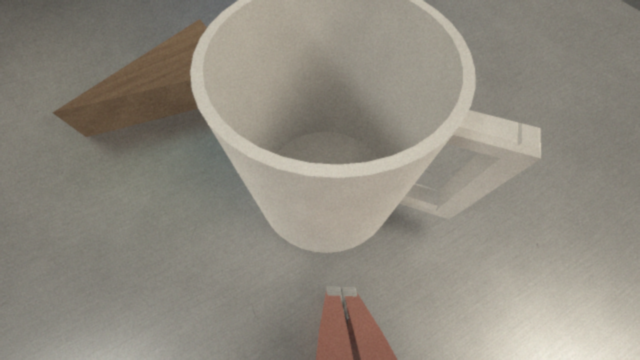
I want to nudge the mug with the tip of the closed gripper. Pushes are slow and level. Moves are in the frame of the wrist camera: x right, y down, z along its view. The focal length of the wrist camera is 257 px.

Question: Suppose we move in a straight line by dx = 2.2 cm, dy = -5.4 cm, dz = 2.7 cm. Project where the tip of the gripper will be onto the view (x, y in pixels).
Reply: (374, 183)

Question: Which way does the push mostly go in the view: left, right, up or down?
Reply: up

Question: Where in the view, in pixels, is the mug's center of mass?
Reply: (338, 154)

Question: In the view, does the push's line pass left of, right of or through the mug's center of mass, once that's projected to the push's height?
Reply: Right of it

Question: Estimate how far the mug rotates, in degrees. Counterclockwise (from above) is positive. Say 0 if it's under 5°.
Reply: 26

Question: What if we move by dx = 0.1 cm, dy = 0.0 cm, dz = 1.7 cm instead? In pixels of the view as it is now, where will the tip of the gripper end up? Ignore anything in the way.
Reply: (339, 284)
